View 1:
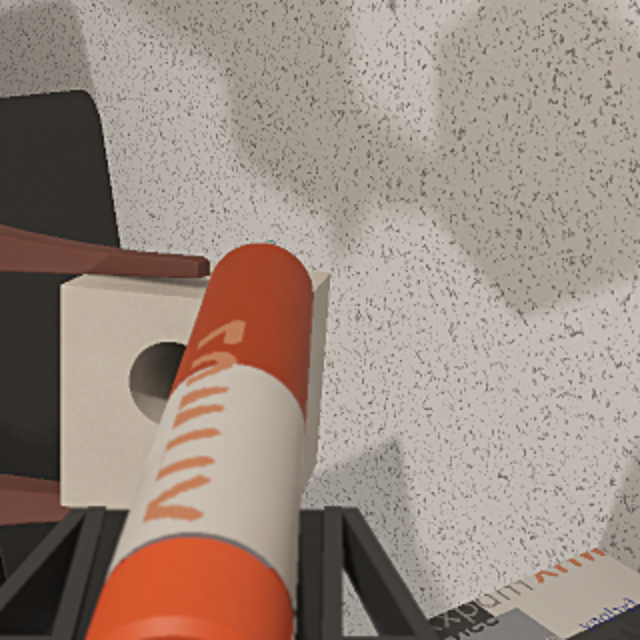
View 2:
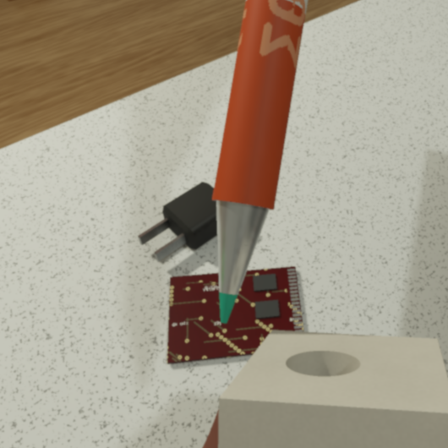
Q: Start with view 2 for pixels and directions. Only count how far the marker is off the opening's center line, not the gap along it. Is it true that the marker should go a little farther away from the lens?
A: No
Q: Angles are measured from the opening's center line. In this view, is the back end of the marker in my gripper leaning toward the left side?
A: No
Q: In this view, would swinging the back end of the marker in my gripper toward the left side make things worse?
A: No
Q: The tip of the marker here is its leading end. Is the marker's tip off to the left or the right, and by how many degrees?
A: The left, 8°
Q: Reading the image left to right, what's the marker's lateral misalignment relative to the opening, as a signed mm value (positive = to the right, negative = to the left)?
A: -24.6 mm
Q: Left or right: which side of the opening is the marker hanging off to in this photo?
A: left
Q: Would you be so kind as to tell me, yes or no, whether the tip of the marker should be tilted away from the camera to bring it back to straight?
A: Yes
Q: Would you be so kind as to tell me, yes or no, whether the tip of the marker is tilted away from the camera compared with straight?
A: No
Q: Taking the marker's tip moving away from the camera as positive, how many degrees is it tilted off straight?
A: -6°
